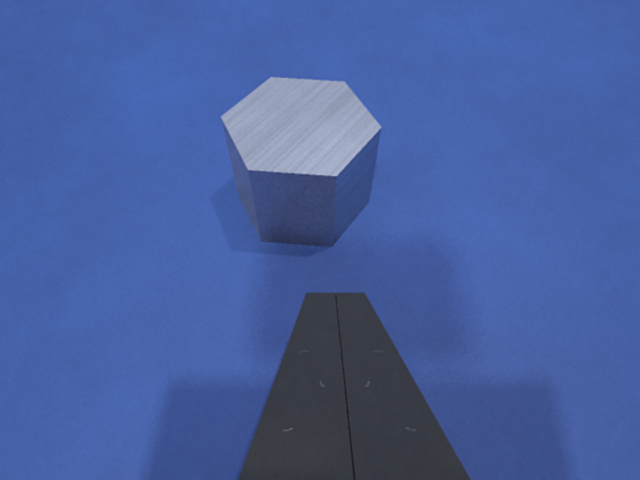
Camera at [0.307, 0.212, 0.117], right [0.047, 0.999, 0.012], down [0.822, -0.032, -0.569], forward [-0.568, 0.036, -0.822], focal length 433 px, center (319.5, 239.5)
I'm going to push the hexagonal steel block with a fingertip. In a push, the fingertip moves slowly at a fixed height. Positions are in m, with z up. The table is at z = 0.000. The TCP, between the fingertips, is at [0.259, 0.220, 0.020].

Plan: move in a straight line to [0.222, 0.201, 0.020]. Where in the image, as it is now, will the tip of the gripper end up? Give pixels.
[263, 190]

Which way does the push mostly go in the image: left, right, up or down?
up

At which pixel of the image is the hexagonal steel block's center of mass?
[301, 163]

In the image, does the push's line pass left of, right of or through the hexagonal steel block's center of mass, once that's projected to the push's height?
Left of it

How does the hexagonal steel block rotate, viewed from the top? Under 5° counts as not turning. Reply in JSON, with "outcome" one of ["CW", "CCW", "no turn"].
{"outcome": "CW"}

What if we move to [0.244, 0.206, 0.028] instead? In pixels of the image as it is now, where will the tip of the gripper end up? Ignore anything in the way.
[277, 232]

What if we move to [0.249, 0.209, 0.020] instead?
[291, 269]

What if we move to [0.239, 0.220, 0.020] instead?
[330, 237]

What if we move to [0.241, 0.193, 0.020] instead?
[233, 244]

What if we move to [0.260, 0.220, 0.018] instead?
[334, 307]

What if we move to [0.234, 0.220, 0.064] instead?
[335, 83]
